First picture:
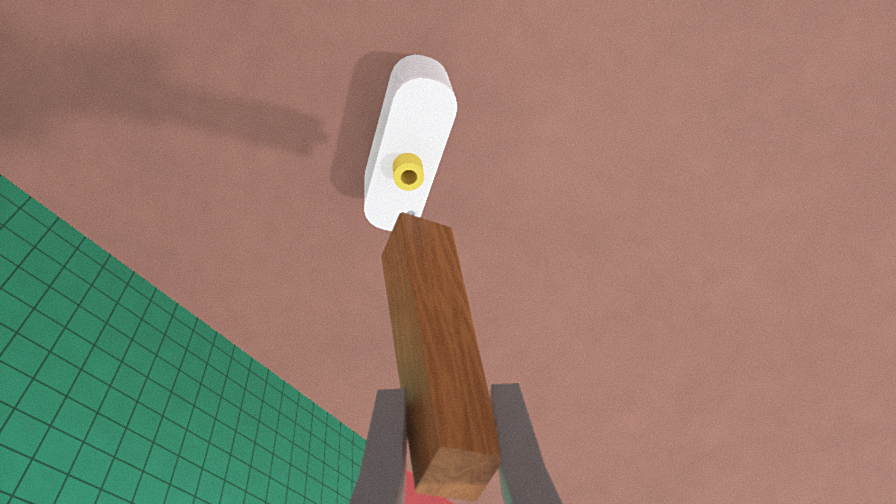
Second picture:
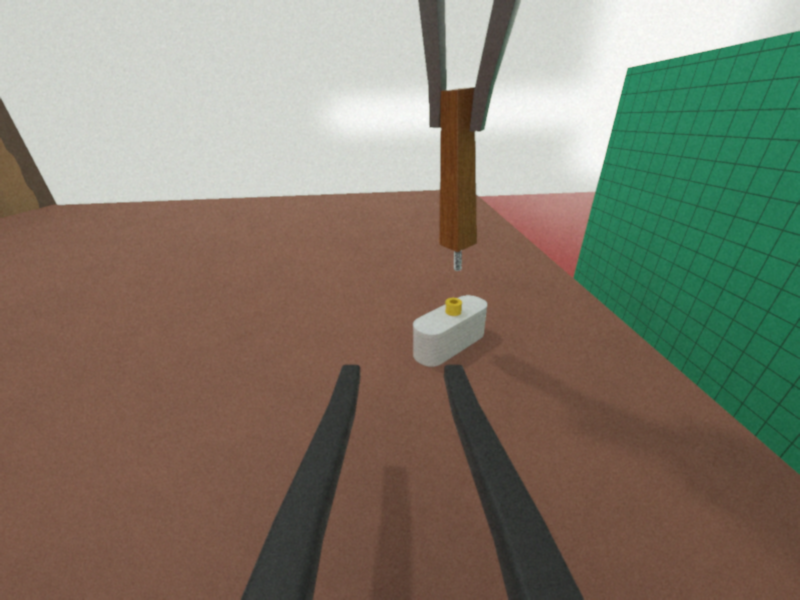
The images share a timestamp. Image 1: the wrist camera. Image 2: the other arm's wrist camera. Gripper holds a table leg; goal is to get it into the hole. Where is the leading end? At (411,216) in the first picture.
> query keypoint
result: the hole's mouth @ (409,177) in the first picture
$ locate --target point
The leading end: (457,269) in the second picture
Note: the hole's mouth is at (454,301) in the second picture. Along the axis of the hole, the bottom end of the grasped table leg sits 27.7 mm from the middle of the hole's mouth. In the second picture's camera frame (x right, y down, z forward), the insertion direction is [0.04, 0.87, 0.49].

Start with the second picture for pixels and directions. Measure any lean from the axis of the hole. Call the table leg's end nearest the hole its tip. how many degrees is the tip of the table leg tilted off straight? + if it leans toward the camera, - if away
-5°
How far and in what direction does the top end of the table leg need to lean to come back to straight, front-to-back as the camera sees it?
5° away from the camera
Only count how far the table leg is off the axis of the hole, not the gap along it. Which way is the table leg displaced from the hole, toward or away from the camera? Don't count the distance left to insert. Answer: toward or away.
away
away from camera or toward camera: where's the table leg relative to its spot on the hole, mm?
away from camera, 1.6 mm
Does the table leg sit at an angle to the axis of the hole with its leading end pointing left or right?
Right
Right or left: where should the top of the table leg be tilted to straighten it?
right
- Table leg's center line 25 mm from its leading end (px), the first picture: (417,248)
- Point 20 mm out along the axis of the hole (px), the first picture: (412,201)
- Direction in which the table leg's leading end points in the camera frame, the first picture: [-0.14, -0.50, 0.85]
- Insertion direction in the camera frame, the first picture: [-0.12, -0.60, 0.79]
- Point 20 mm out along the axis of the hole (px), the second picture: (455,279)
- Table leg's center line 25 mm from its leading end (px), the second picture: (457,239)
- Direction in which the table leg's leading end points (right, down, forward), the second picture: [0.11, 0.82, 0.56]
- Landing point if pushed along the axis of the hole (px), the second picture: (455,300)
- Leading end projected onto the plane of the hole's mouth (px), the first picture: (407,181)
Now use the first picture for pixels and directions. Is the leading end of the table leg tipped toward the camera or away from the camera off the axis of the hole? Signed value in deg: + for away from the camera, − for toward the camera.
6
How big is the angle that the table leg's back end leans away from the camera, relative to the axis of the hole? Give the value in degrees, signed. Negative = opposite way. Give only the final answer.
-6
